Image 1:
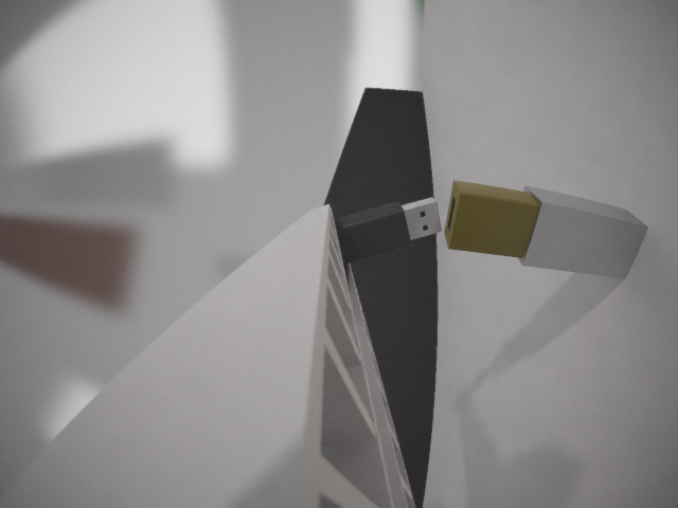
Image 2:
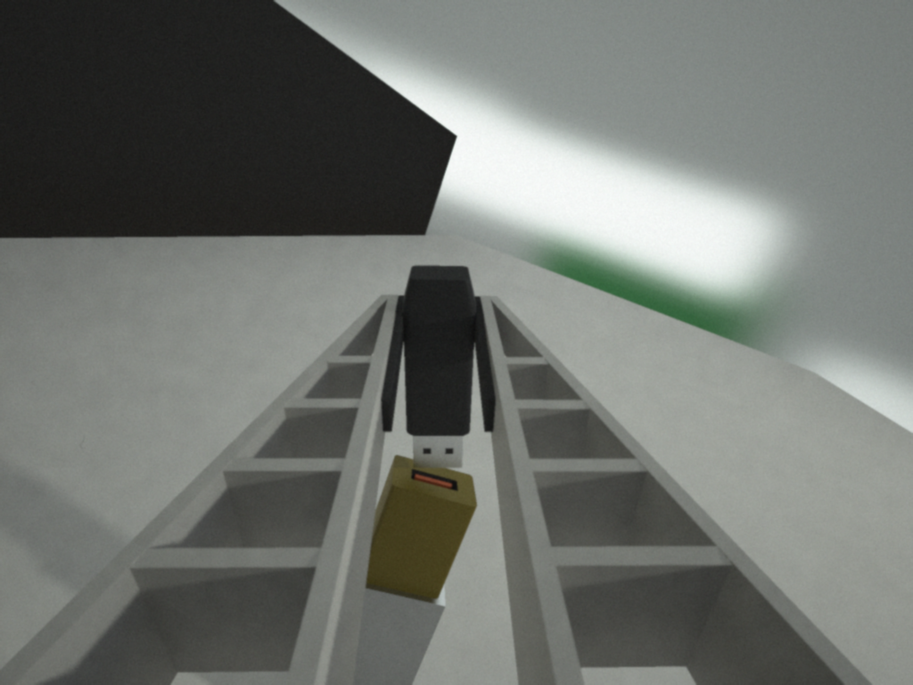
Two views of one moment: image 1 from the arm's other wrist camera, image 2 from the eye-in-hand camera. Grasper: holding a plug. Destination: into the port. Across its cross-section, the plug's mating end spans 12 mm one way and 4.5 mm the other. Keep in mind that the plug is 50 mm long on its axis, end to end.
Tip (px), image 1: x=437, y=214
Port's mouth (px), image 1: x=451, y=214
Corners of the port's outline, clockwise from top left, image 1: x=453, y=195, x=455, y=200, x=449, y=232, x=447, y=226
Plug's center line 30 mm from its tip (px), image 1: x=356, y=237
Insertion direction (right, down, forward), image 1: [0.98, 0.11, -0.14]
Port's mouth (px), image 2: x=434, y=479
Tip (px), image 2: x=438, y=462
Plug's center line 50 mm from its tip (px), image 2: x=439, y=273
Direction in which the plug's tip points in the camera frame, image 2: [-0.02, 0.87, 0.50]
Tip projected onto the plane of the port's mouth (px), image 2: x=431, y=478
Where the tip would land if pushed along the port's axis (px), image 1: x=451, y=216

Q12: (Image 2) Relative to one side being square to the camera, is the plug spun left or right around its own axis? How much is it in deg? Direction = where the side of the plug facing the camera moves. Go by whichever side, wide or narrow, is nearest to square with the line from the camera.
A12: 0°

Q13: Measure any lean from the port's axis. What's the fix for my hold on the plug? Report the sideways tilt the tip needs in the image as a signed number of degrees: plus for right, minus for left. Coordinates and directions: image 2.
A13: -15°

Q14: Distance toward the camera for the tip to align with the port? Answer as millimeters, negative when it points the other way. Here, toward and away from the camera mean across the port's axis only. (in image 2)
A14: -0.1

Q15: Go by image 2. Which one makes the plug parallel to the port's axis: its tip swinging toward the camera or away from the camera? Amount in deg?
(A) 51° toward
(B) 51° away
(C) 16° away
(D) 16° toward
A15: D

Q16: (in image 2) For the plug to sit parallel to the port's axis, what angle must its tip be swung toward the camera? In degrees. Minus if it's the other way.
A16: 16

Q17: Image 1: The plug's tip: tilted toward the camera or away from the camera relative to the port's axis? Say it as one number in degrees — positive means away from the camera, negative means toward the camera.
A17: 4

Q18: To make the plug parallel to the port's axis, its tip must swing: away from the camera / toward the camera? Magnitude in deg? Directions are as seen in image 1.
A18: Toward, 4°

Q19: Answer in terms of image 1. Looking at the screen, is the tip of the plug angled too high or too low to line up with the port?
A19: Too high

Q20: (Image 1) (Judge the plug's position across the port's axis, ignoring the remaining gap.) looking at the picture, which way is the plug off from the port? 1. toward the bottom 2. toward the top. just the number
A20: 1

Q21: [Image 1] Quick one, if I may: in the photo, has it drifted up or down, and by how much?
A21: Down, 0.7 mm
